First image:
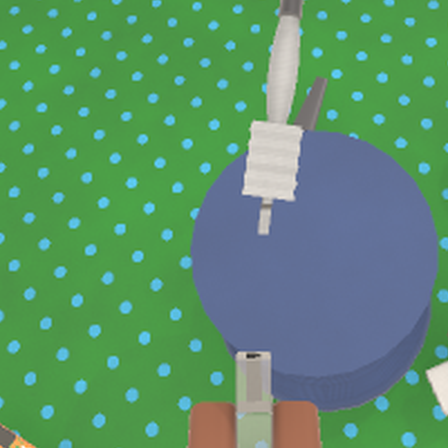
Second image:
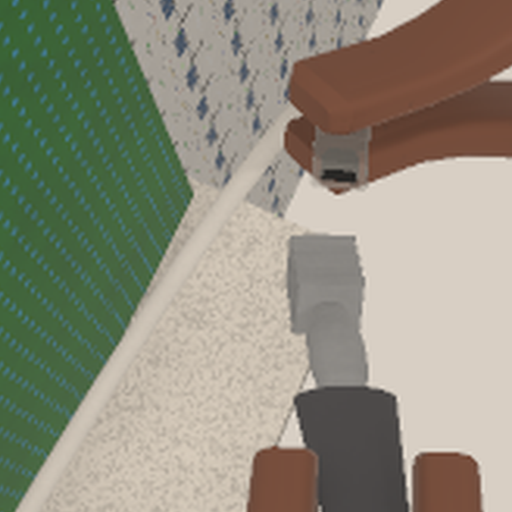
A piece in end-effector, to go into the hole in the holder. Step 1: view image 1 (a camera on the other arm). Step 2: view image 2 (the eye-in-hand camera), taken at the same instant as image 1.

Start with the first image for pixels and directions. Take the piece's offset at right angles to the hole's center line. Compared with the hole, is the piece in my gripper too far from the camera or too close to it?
It's too far from the camera.

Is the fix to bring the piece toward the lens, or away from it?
Toward the lens, 2.6 mm.

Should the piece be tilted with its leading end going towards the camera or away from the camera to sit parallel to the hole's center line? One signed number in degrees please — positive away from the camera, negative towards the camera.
-8

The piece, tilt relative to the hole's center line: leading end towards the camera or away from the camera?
away

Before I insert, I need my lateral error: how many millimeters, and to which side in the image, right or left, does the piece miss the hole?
1.5 mm, right

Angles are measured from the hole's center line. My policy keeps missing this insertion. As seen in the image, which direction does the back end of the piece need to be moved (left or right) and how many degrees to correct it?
Left, 8 degrees

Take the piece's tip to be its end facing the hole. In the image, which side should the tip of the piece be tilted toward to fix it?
Right
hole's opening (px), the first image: (253, 355)
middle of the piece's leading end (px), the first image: (263, 232)
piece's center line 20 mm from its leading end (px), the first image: (281, 86)
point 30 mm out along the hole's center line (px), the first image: (251, 122)
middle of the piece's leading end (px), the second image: (316, 238)
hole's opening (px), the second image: (339, 175)
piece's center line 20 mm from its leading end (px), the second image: (334, 338)
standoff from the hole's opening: 15.4 mm
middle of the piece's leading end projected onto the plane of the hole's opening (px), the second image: (322, 165)
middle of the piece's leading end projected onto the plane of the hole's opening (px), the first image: (264, 352)

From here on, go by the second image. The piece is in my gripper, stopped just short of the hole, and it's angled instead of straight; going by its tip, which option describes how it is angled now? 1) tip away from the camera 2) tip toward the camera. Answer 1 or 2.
1

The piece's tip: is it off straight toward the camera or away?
Away, by 8°.
